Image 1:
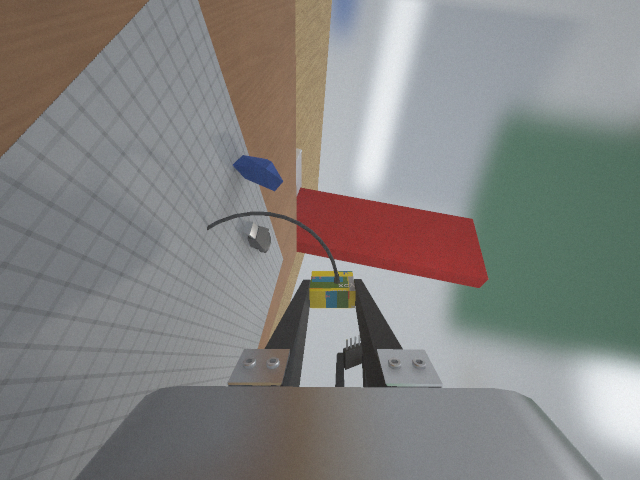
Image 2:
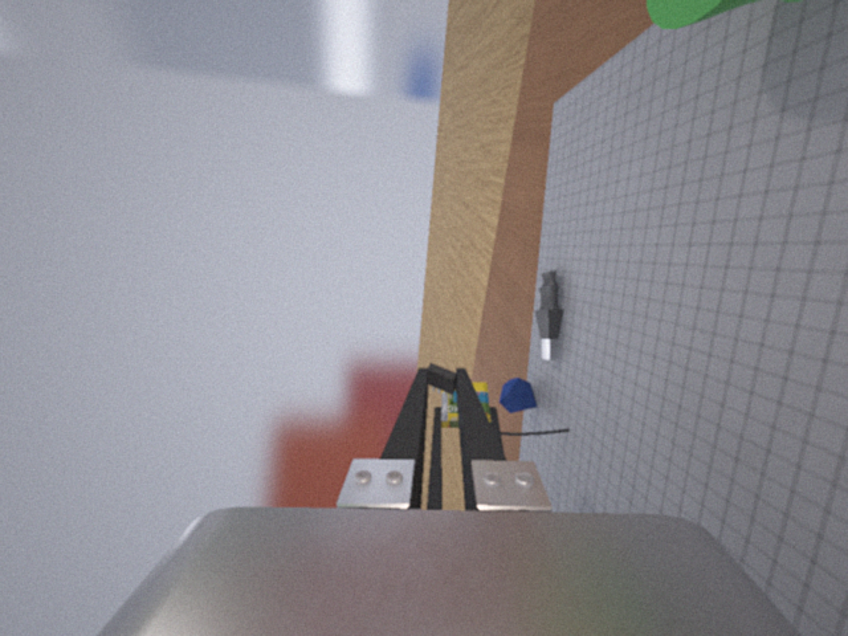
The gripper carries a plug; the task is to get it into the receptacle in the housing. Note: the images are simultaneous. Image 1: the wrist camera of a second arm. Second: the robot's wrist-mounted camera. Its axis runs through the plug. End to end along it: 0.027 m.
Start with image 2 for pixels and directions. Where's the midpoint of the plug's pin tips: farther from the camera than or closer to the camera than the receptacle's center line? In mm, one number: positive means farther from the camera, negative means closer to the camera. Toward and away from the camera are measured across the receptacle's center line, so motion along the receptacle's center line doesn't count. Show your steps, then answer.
Image 2: tip at (442, 394), receptacle at (460, 402)
Image 1: tip at (353, 337), receptacle at (337, 301)
Let g be the gap along the axis, d the offset away from image 2's camera, and s the offset to the right in image 2
s ≈ -11.3 mm
In image 2 it looks 3.4 mm out along the axis: 0.4 g + 0.91 d + 0.06 s = 3.4
In image 1 it looks 26.1 mm out along the axis: 0.81 g - 0.59 d + 0.05 s = 26.1
Solving: g = 27.4 mm, d = -7.6 mm
Answer: -7.6
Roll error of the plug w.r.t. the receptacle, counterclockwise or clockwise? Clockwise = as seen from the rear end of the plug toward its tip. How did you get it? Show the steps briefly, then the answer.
Across its tip, its midline runs from (433, 390) to (451, 397)
Matched to the receptacle, that would run from (432, 394) to (452, 394)
So it's rolled about 24° clockwise
Answer: clockwise
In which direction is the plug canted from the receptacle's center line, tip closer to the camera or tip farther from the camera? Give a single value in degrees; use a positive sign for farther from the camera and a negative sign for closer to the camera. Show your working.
Tip at (442, 394)
20 mm back along its center line: (442, 377)
If it were straight, that would be at (442, 377)
The difference has a component of 0.0 px closer to the camera
At about 1.71 px/mm, that's 0.0 / 1.71 = 0.0 mm
Its rear end leans asin(0.0 / 20) = 0° that way
Answer: 0
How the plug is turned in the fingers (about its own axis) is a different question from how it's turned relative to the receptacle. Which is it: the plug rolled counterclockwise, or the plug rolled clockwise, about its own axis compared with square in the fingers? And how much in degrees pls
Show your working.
Across its tip, its midline runs from (433, 390) to (451, 397)
Square in the fingers, that would run from (432, 394) to (452, 394)
So it's rolled about 24° clockwise
Answer: 24° clockwise
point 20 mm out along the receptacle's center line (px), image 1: (337, 323)
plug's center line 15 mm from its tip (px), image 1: (352, 352)
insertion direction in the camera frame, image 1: [-0.03, -0.92, -0.38]
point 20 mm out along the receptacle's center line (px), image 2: (461, 388)
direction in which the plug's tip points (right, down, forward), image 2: [0.04, 0.61, 0.79]
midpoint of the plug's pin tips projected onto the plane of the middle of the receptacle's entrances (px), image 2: (442, 412)
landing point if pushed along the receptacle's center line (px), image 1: (354, 307)
